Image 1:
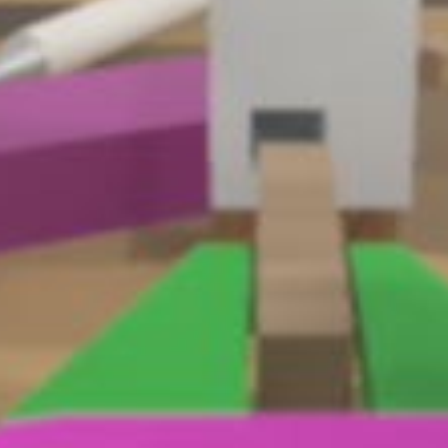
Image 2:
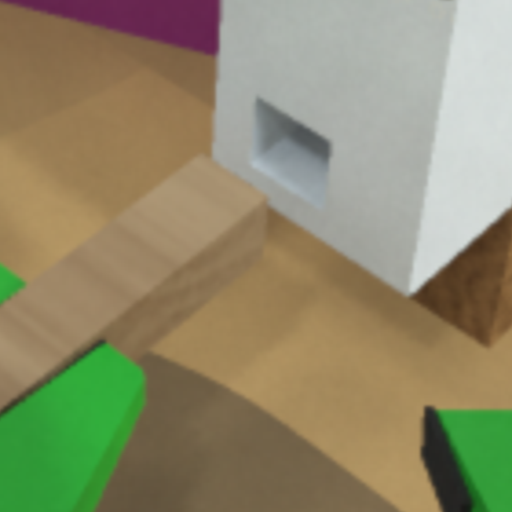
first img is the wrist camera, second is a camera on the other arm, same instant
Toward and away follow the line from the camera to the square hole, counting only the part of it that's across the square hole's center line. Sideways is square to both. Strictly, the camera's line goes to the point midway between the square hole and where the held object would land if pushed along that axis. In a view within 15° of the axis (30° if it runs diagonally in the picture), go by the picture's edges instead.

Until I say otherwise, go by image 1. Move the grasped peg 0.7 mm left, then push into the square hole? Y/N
Yes. It's already straight, so go ahead.
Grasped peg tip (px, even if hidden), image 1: (294, 174)
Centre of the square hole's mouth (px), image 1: (288, 144)
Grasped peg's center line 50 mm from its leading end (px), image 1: (303, 363)
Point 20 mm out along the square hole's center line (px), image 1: (290, 198)
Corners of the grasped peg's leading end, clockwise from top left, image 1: (261, 144), (326, 144), (325, 203), (261, 203)
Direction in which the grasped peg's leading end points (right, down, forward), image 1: [0.00, -0.30, 0.95]
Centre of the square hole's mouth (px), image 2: (289, 153)
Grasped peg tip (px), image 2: (234, 203)
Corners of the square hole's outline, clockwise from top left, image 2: (255, 95), (331, 142), (323, 211), (250, 164)
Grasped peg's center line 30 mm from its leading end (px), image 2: (62, 339)
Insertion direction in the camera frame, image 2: [0.71, -0.48, 0.52]
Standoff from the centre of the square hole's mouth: 11.3 mm
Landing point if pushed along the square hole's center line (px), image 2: (293, 157)
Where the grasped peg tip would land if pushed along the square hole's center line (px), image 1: (292, 145)
